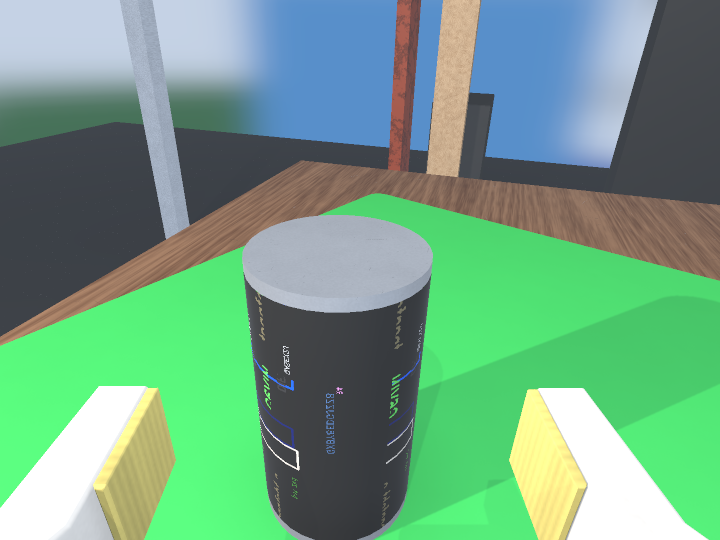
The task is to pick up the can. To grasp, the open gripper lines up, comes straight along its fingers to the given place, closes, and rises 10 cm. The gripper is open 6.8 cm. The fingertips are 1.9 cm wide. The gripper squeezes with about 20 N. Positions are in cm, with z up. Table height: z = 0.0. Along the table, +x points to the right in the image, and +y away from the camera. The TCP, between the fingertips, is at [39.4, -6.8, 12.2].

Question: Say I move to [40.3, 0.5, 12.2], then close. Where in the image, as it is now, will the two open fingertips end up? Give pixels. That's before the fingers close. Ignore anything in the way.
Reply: [277, 259] and [478, 261]

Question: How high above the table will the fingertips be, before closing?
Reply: 12.2 cm

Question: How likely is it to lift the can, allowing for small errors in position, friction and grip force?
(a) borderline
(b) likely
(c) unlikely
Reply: c
